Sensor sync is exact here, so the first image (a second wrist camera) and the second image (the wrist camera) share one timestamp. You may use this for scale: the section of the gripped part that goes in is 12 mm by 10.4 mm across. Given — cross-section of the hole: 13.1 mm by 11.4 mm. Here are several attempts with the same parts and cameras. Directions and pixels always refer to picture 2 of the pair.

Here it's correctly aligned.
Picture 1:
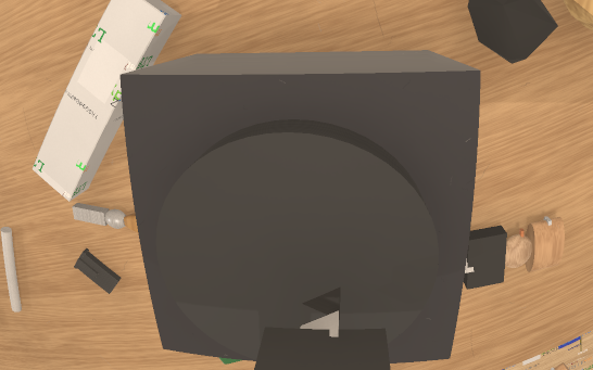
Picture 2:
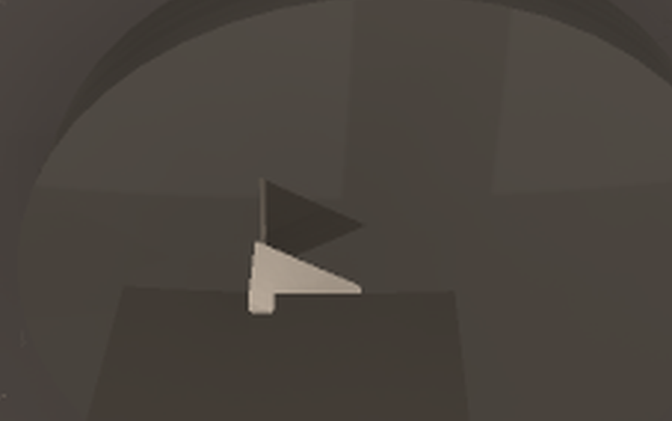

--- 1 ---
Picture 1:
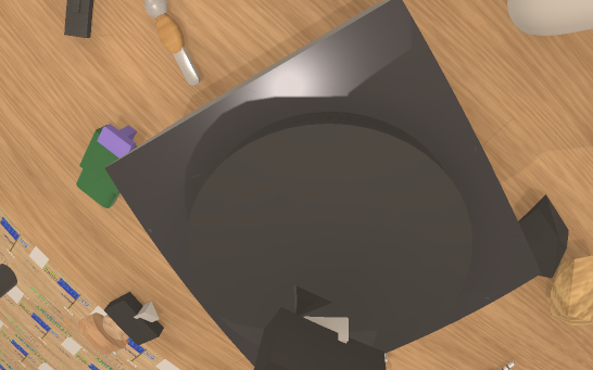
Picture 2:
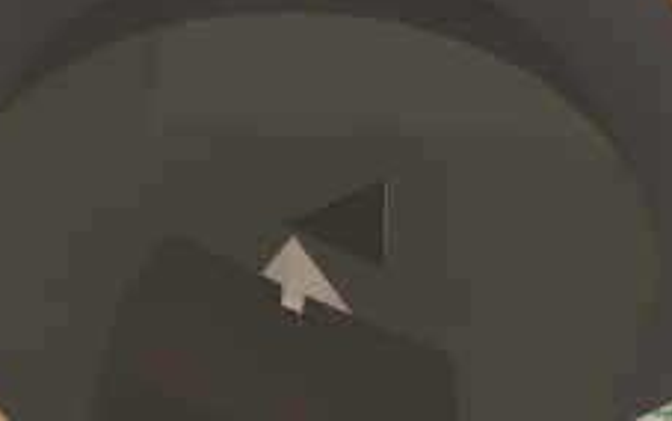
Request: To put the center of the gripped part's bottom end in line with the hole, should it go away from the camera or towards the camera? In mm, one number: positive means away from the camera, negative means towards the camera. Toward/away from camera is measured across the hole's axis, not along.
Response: 0.1

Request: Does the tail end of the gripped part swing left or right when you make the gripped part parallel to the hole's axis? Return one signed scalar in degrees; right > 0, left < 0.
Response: 0

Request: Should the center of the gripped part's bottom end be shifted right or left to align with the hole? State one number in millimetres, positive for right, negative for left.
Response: 6.0

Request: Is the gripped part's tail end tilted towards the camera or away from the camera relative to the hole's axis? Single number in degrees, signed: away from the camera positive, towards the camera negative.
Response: 0
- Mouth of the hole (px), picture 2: [351, 224]

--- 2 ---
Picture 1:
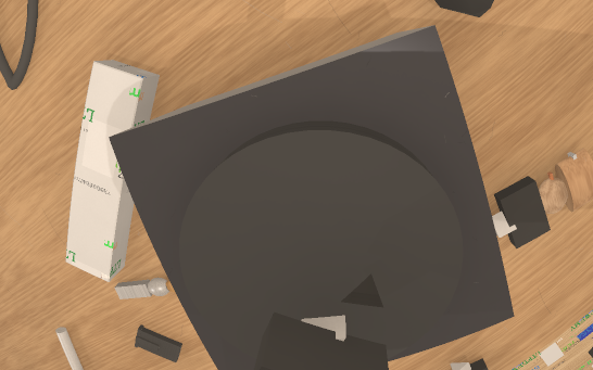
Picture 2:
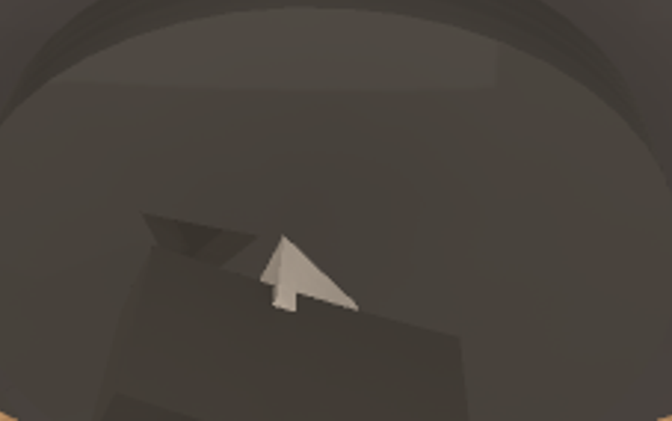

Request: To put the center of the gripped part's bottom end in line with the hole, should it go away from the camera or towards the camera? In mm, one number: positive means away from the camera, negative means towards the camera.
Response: 5.7

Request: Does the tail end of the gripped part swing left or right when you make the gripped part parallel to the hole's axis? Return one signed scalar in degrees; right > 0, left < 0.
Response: 0

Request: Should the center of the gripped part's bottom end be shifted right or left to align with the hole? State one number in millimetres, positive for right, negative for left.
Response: -10.7

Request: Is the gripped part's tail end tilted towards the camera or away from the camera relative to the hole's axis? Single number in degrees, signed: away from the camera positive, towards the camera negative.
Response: -4
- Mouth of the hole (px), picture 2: [195, 248]
